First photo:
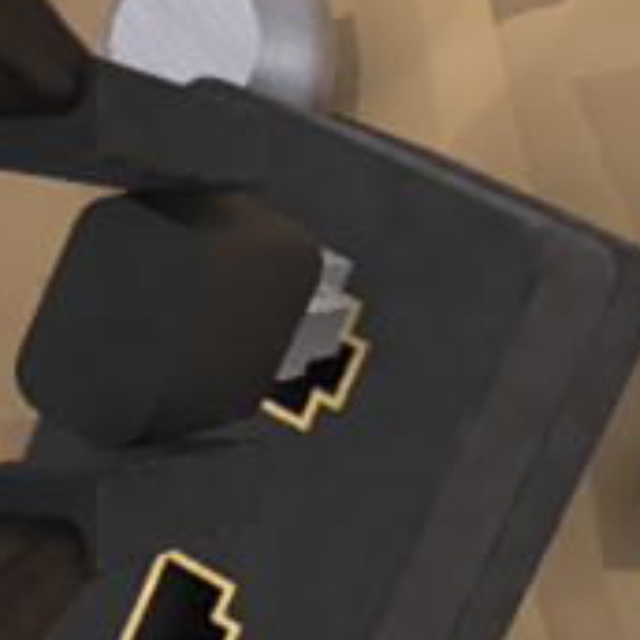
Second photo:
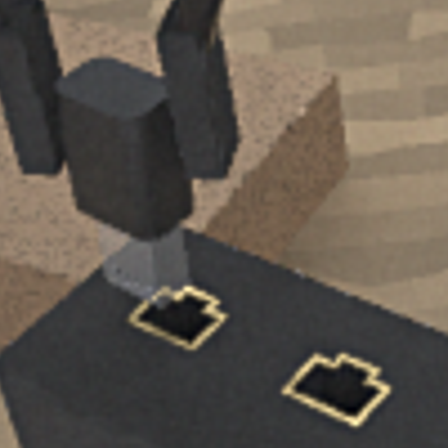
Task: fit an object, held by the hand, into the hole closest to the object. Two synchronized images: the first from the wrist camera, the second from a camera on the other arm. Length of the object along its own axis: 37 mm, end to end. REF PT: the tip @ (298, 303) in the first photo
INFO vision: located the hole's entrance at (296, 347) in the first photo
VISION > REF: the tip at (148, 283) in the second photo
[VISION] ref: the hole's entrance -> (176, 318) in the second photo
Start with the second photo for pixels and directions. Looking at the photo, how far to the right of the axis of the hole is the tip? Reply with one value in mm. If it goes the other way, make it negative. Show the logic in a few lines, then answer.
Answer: Tip at (148, 283), hole at (176, 318)
Gap along the axis ≈ 5.0 mm
Pushed straight in, it lands at (154, 307)
Its miss has a component of 19.2 px left
Scale that way ≈ 6.41 px/mm
Offset = 19.2 / 6.41 = 3.0 mm
So: -3.0

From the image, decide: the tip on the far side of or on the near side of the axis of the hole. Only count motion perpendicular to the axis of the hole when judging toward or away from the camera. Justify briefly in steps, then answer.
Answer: The second photo: tip at (148, 283), hole at (176, 318)
The first photo: tip at (298, 303), hole at (296, 347)
Let g be the gap along the axis, d the offset away from the second photo's camera, and s the offset to the right in the second photo
s ≈ -3.0 mm
In the second photo it looks 6.3 mm out along the axis: 0.75 g + 0.66 d + 0.01 s = 6.3
In the first photo it looks -0.4 mm out along the axis: 0.38 g - 0.87 d - 0.32 s = -0.4
Solving: g = 5.1 mm, d = 3.8 mm
So: far side

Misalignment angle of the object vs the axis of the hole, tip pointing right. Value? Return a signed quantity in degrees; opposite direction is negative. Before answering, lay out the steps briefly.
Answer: Tip at (148, 283)
30 mm back along its center line: (121, 126)
If it were straight, that would be at (111, 128)
The difference has a component of 10.2 px right
At about 6.98 px/mm, that's 10.2 / 6.98 = 1.5 mm
Its rear end leans asin(1.5 / 30) = 3° that way, so its tip points left
So: -3
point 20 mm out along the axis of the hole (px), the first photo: (206, 353)
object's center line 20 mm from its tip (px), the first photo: (210, 312)
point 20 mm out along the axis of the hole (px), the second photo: (154, 220)
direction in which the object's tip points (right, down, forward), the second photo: [0.07, 0.78, 0.62]
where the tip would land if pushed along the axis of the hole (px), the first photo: (317, 303)
